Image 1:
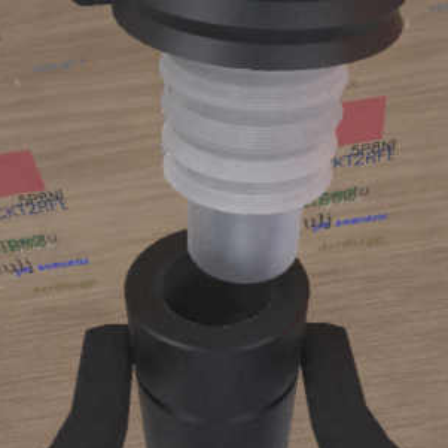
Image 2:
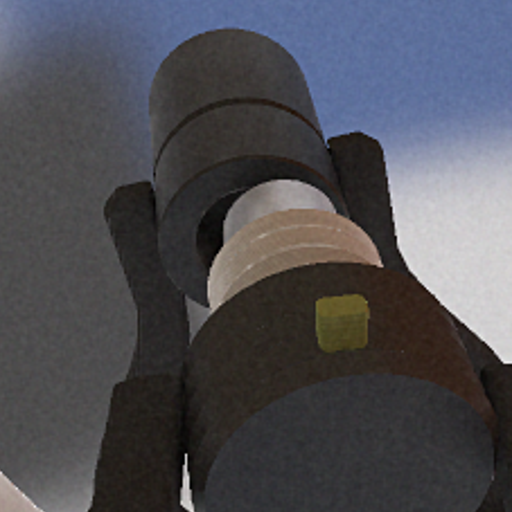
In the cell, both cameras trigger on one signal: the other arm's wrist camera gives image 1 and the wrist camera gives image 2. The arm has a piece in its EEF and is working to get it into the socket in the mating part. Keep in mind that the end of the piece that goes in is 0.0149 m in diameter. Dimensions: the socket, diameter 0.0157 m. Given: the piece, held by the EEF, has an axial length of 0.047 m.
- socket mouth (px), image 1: (217, 281)
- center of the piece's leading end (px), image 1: (242, 249)
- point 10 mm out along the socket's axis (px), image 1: (217, 222)
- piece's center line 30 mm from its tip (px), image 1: (257, 19)
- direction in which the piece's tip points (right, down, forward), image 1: [-0.05, 0.69, 0.72]
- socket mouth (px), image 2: (256, 242)
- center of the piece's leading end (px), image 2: (280, 229)
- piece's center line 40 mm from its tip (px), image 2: (338, 439)
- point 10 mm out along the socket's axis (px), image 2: (264, 287)
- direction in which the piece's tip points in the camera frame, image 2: [-0.18, -0.65, 0.74]
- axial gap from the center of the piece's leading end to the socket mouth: 2.9 mm
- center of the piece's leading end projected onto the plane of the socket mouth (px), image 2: (277, 217)
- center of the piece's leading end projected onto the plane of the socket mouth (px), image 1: (241, 266)
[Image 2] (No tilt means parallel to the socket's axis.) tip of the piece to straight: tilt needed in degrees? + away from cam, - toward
-2°
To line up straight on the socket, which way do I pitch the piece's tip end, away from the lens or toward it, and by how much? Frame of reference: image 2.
Toward the lens, 2°
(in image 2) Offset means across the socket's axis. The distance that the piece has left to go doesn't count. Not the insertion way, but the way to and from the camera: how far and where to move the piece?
3.2 mm farther from the camera
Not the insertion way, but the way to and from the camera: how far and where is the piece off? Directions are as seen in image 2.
3.2 mm too close to the camera
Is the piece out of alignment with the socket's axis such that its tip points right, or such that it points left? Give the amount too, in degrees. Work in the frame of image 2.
left, 1 deg
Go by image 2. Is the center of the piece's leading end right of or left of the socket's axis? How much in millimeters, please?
right, 3.4 mm
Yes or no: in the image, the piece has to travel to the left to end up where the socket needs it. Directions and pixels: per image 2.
Yes
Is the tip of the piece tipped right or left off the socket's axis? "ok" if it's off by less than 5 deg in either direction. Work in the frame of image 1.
ok
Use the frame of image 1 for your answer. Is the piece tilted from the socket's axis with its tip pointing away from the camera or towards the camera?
towards
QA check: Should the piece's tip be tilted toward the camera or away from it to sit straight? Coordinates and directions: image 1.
The tip should be tilted 2° away from the camera.
